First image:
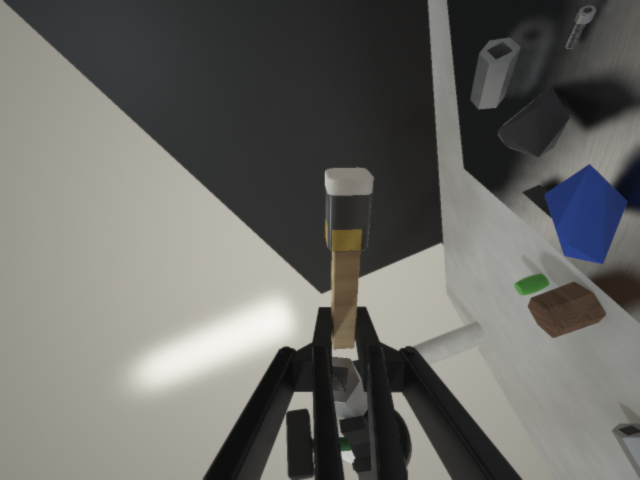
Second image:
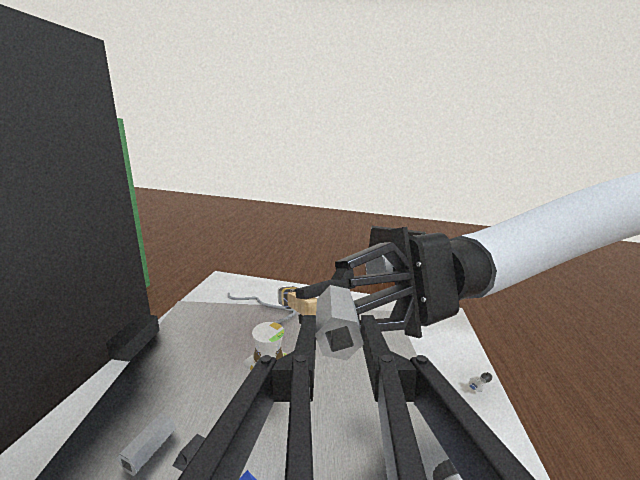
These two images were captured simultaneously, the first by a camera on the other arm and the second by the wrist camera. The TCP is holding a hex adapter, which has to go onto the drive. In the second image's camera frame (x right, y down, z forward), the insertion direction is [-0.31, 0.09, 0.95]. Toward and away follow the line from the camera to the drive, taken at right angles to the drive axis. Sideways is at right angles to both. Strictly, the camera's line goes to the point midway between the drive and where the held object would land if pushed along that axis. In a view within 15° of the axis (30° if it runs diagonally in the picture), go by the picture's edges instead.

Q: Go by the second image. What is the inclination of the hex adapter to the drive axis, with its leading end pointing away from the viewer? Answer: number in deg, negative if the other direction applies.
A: 11
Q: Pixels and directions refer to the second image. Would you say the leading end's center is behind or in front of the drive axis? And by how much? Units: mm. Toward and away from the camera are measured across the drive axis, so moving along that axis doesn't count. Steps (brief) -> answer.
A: The second image: leading end at [336, 302], drive at [313, 308]
The first image: leading end at [336, 378], drive at [342, 342]
Let g be the gap along the axis, d the offset away from the second image's camera, and s the offset downward in the second image
s ≈ -10.1 mm
In the second image it looks 12.8 mm out along the axis: 0.32 g + 0.95 d + 0.07 s = 12.8
In the first image it looks 19.6 mm out along the axis: 0.69 g + 0.59 d - 0.42 s = 19.6
Solving: g = 14.2 mm, d = 9.4 mm
So: behind, 9.4 mm
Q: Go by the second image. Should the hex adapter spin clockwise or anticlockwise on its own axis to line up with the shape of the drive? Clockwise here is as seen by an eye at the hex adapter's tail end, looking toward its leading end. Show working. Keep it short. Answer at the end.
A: Across its leading end, its midline runs from [320, 307] to [352, 297]
Matched to the drive, that would run from [319, 302] to [353, 302]
So it's rolled about 18° anticlockwise
So: clockwise
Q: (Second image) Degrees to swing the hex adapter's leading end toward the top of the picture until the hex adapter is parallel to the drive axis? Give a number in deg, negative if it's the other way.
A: -23
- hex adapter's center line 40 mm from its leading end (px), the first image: [349, 396]
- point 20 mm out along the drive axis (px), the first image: [341, 366]
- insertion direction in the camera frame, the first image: [-0.01, -0.90, -0.45]
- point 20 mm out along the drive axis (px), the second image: [321, 312]
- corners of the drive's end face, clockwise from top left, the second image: [306, 302], [319, 300], [320, 314], [307, 316]
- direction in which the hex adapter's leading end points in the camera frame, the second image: [0.02, -0.21, 0.98]
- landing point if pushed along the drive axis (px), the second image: [329, 300]
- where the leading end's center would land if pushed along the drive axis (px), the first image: [336, 361]
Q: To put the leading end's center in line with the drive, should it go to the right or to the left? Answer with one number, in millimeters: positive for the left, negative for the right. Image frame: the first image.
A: -2.9
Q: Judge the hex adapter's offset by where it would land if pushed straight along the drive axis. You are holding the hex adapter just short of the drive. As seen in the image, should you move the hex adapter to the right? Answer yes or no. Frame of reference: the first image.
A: Yes
